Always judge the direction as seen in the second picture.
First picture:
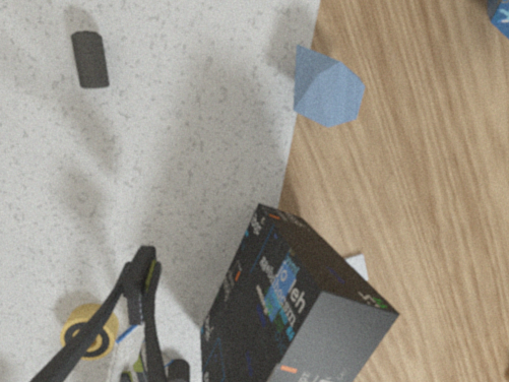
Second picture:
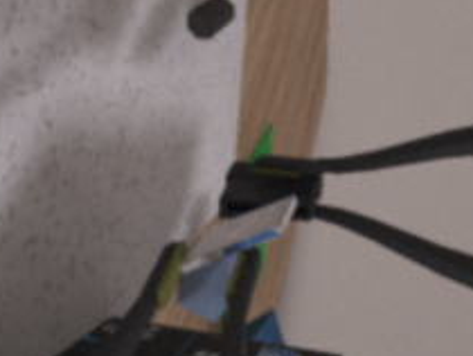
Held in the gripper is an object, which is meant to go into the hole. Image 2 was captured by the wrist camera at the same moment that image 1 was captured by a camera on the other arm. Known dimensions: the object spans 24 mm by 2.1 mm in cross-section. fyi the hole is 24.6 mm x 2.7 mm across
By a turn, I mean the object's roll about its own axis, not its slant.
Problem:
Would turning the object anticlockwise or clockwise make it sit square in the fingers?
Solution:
Clockwise

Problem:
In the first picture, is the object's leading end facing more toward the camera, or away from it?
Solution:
Toward
